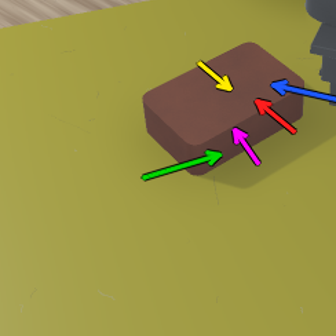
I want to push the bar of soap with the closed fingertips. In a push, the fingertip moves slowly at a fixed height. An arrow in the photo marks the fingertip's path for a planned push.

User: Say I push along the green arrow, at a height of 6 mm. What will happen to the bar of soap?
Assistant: It slides, and turns counterclockwise by about 20° (seen from above).
